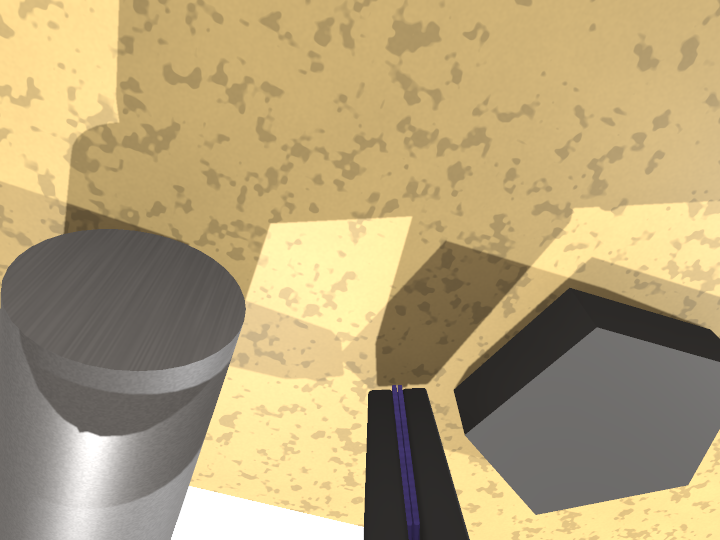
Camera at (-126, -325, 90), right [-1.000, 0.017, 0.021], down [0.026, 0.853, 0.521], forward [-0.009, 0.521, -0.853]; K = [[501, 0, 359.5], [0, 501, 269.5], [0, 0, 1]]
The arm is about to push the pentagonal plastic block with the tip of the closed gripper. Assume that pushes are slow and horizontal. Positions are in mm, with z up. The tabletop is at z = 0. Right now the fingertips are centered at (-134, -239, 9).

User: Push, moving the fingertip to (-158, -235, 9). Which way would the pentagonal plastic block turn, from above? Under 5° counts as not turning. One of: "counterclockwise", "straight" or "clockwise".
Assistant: straight

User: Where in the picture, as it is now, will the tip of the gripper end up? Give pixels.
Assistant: (496, 415)
